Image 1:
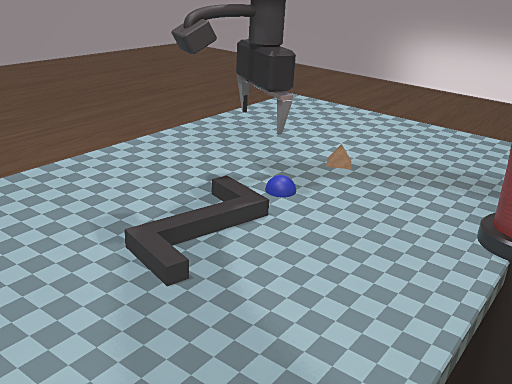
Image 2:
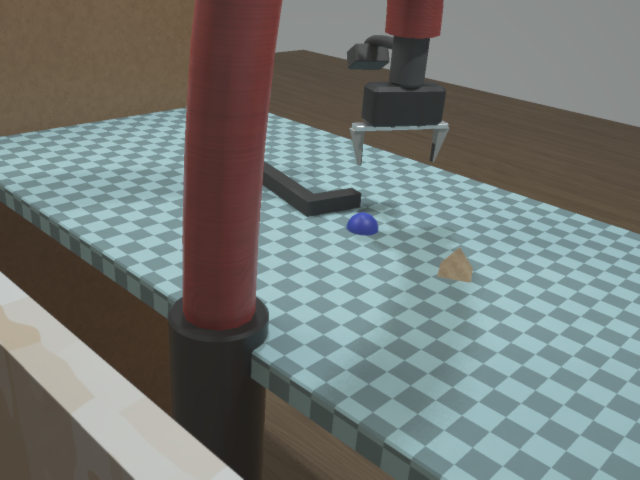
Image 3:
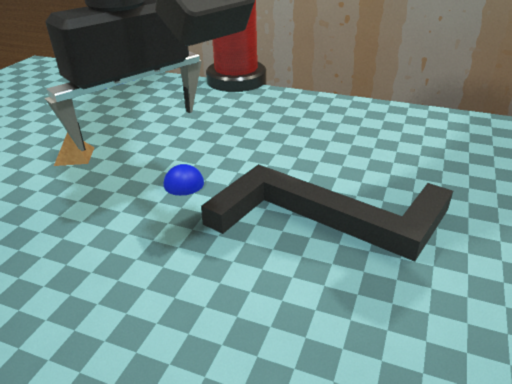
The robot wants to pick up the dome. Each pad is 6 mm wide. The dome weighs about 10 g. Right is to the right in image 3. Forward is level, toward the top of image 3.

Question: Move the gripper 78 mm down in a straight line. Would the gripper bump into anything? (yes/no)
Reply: yes
